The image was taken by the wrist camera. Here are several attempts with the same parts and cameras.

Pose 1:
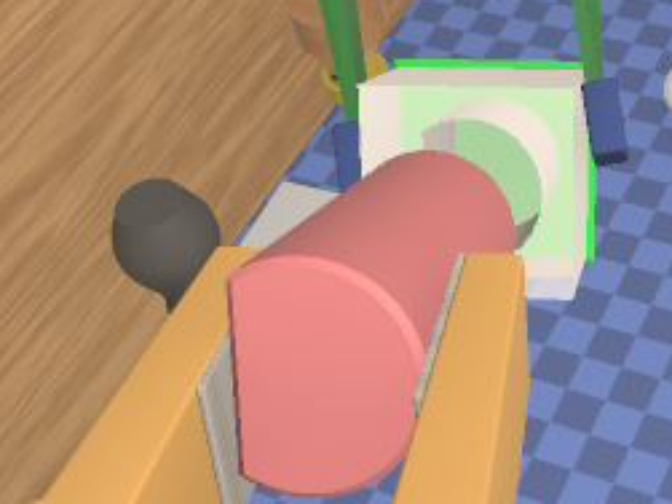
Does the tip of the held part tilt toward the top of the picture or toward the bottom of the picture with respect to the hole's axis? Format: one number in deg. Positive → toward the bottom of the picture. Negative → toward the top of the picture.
0
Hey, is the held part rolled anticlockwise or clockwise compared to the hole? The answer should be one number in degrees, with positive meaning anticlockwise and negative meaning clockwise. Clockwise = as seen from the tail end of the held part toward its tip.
0
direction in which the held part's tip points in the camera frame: [0.07, -0.26, 0.96]

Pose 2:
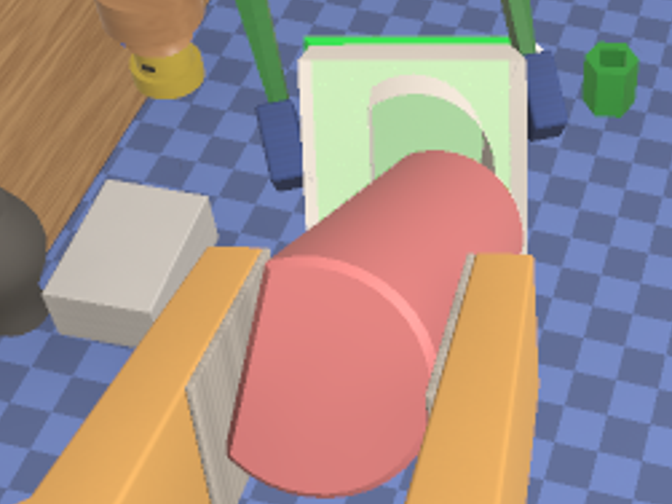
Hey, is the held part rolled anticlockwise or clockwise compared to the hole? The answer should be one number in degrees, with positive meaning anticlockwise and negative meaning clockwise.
-15
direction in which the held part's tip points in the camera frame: [0.07, -0.26, 0.96]

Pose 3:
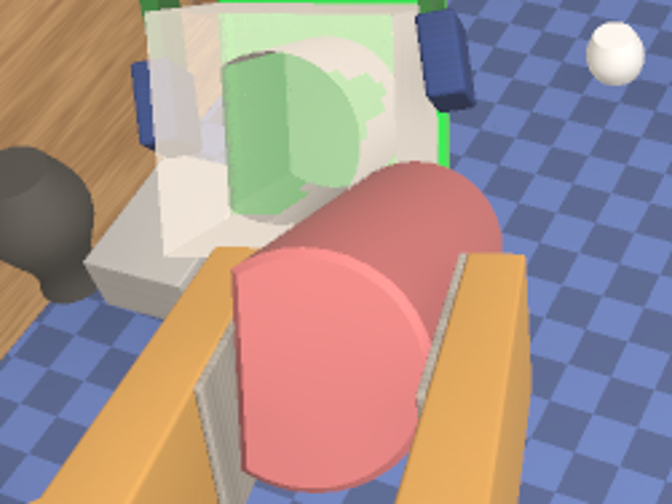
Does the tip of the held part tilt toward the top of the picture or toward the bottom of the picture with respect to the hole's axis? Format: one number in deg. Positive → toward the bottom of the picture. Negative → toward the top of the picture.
2
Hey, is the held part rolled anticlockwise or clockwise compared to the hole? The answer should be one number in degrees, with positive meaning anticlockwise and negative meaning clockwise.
0
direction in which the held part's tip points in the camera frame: [0.03, -0.22, 0.97]

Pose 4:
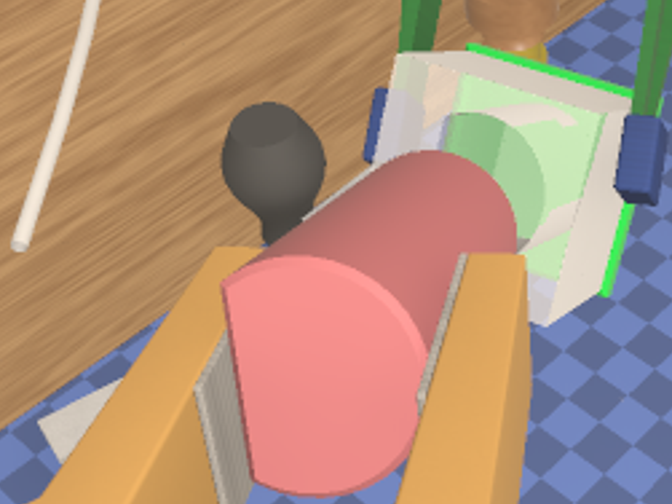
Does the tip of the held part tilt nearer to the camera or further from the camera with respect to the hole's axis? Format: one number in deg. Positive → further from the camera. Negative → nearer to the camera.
11
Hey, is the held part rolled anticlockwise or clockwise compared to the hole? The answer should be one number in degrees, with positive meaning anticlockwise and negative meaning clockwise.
19
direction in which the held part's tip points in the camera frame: [0.07, -0.26, 0.96]

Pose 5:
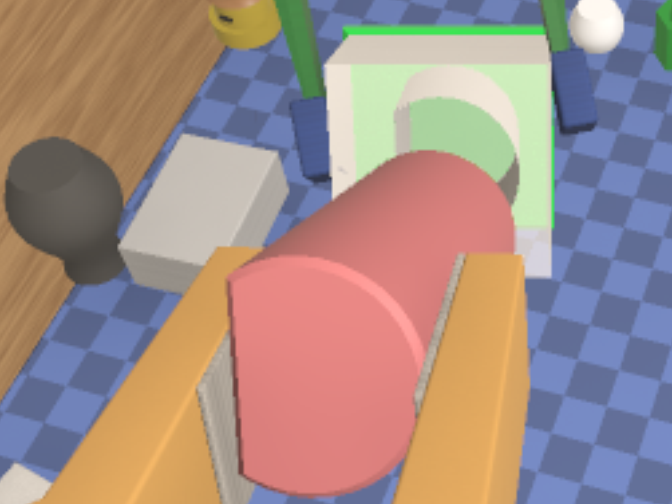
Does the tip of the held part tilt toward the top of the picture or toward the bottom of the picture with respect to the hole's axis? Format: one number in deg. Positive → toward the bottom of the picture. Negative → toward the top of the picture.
4
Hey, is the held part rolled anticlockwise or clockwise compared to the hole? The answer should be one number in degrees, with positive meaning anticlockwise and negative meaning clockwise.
0
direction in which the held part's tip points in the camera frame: [0.07, -0.26, 0.96]

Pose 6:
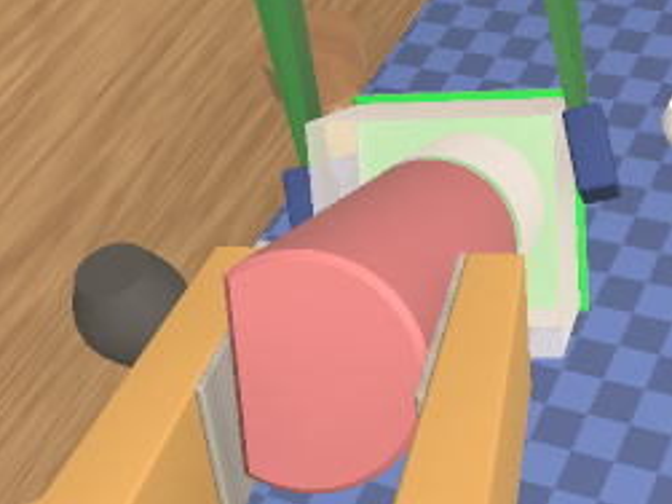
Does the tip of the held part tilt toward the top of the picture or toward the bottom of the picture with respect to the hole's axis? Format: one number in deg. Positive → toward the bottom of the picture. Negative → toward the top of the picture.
0
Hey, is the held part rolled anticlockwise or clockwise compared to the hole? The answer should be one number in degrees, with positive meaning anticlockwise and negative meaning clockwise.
0
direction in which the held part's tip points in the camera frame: [0.07, -0.23, 0.97]

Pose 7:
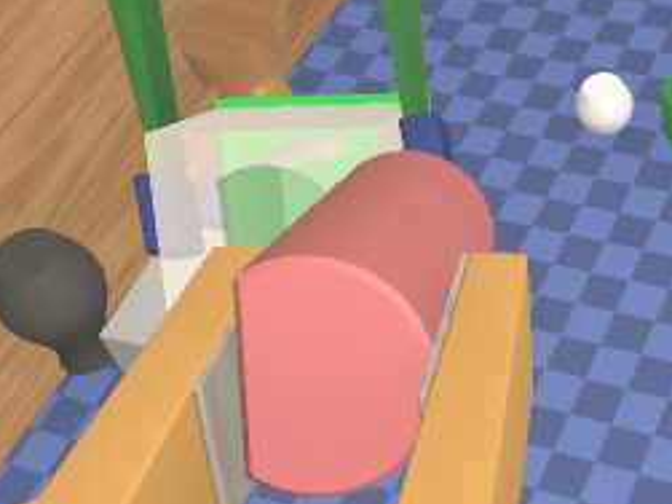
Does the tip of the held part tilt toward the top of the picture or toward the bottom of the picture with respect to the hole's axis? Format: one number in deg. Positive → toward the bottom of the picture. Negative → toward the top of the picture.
0
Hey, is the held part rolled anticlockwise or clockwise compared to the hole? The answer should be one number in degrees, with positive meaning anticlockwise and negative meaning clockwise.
-3
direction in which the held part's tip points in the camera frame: [0.01, -0.26, 0.97]

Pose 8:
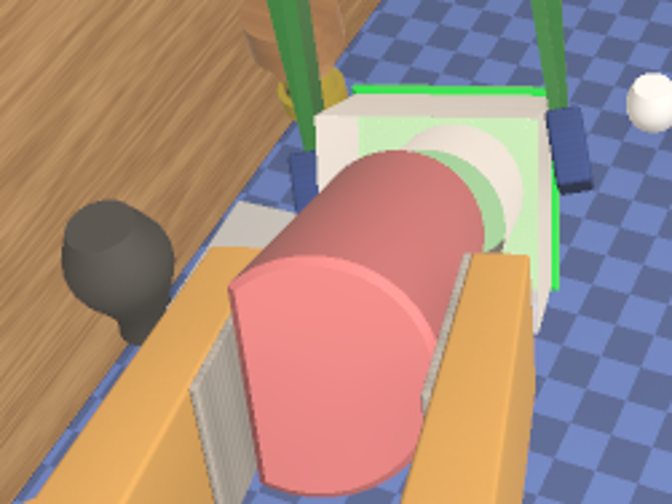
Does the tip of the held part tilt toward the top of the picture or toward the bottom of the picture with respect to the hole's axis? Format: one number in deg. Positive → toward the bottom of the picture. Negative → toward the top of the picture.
0
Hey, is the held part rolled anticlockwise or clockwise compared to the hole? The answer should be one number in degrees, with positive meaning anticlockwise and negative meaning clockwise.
6
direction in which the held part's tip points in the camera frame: [-0.02, -0.26, 0.97]
